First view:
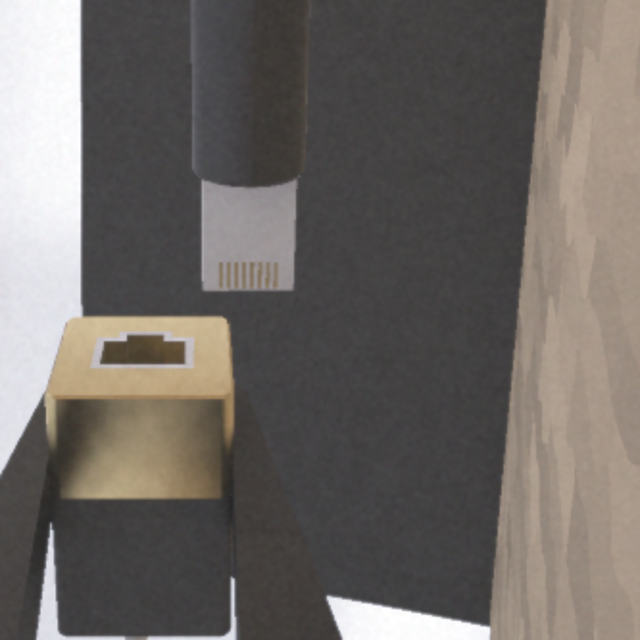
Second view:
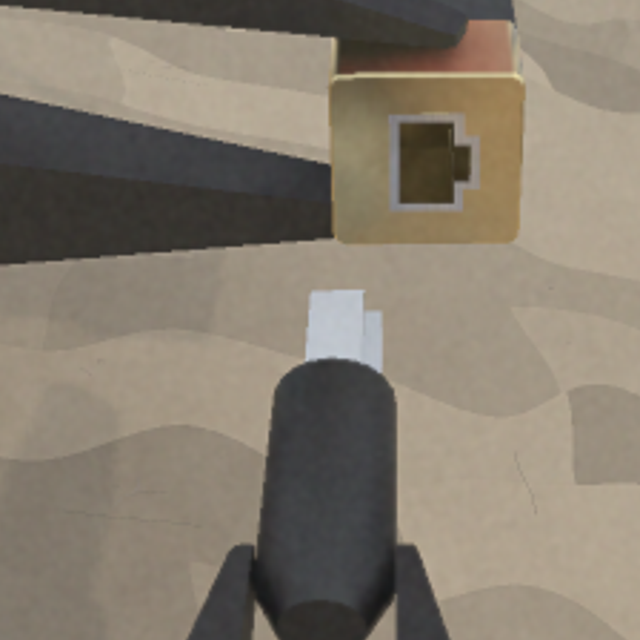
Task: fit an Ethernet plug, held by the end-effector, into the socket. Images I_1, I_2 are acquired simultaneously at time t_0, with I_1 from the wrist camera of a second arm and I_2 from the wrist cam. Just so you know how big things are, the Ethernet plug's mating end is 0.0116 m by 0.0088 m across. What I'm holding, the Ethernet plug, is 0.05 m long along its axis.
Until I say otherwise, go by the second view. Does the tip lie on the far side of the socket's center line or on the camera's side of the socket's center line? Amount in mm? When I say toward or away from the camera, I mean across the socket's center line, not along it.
14.7 mm to the far side

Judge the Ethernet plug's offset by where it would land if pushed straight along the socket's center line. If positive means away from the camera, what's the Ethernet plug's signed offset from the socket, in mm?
+14.7 mm

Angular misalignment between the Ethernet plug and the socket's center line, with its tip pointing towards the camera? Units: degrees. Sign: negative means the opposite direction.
0.0
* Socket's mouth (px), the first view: x=143, y=352
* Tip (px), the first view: x=246, y=281
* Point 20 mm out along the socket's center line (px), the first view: x=141, y=224
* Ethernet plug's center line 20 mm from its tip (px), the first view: x=248, y=132
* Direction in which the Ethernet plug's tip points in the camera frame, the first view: [0.00, 0.95, 0.30]
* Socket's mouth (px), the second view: x=426, y=163
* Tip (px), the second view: x=339, y=326
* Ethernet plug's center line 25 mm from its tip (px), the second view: x=331, y=458
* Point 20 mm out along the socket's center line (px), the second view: x=429, y=247
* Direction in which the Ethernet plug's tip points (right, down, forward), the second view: [0.00, -0.55, 0.83]
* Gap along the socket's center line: 16.3 mm
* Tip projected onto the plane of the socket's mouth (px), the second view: x=343, y=255
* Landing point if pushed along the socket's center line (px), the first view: x=244, y=391

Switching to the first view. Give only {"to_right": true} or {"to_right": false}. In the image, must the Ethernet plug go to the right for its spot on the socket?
{"to_right": false}

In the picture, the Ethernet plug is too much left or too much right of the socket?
Too much right
